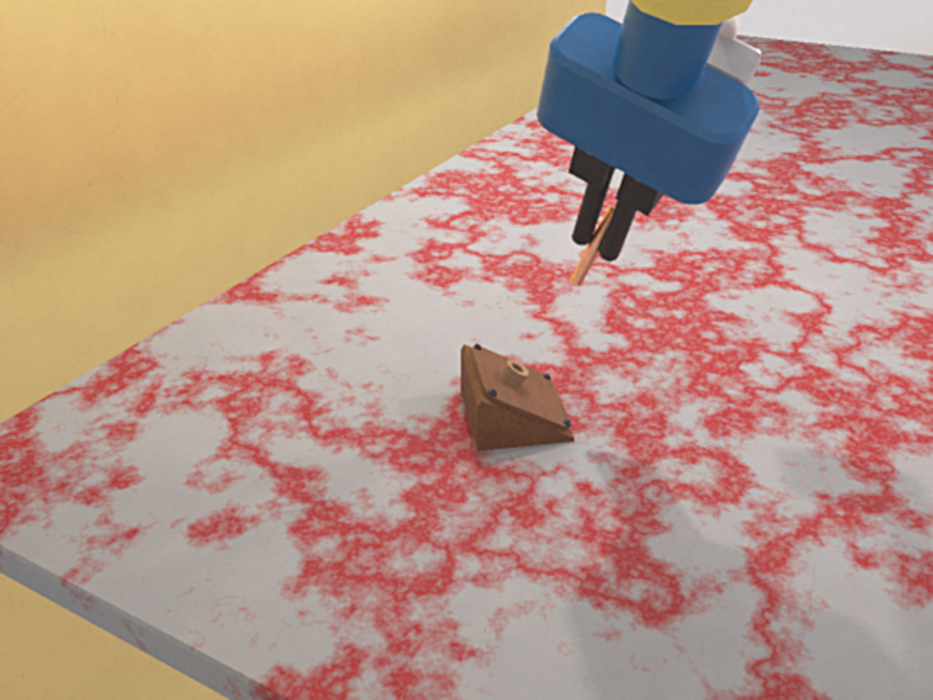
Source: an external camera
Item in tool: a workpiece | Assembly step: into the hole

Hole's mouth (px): (518,367)
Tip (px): (575,282)
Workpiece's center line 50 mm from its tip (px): (608,220)
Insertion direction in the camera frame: [-0.50, 0.78, 0.38]
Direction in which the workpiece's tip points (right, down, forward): [-0.41, 0.83, 0.36]
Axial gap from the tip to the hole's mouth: 79.9 mm
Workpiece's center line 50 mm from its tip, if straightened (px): (615,224)
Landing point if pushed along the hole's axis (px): (516,368)
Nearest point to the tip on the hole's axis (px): (576,282)

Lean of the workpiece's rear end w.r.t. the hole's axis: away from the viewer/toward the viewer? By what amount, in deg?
Away, 1°

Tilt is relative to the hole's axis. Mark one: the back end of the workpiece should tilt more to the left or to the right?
right

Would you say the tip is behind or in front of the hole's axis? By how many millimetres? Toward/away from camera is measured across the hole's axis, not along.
Unclear from this view: probably between 7.0 mm in front and 6.0 mm behind. A closer look or another angle would help.
